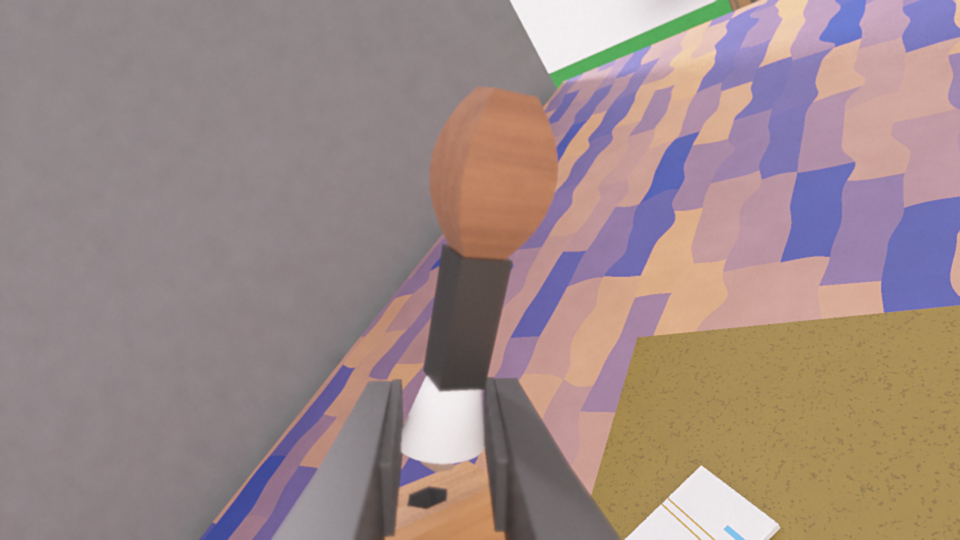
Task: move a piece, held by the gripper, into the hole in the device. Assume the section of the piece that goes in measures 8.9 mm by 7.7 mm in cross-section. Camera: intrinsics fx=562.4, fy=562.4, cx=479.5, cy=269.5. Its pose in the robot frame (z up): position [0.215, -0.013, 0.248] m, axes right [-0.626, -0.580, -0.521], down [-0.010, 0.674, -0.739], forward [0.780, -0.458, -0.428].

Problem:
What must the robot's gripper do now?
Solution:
Swing the piece's back end 16° to the left and 11° further from the camera, pivoting on its tip. Turn it 7° anticlockwise, as seen from its back end. Move the piece 3.7 mm to the left and 0.8 mm nearer to the camera. Then slide it straight in.
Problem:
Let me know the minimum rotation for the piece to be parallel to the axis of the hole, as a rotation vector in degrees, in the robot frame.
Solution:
[-8, 15, 9]
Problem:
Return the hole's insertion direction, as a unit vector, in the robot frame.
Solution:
[0.00, 0.54, -0.84]
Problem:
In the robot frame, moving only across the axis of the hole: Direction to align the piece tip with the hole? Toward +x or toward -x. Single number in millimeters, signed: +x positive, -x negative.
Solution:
1.2
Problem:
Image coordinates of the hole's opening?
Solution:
(427, 497)
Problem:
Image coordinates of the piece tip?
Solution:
(438, 461)
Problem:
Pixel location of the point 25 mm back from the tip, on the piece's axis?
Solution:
(456, 366)
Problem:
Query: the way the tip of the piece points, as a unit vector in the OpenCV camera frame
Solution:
[-0.18, 0.95, 0.25]
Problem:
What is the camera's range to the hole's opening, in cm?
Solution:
14.4 cm
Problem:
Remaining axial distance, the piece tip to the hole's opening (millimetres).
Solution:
7.8 mm
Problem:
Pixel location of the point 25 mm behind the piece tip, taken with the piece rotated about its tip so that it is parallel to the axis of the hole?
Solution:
(423, 359)
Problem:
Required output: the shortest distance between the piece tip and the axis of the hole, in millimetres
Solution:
3.7 mm
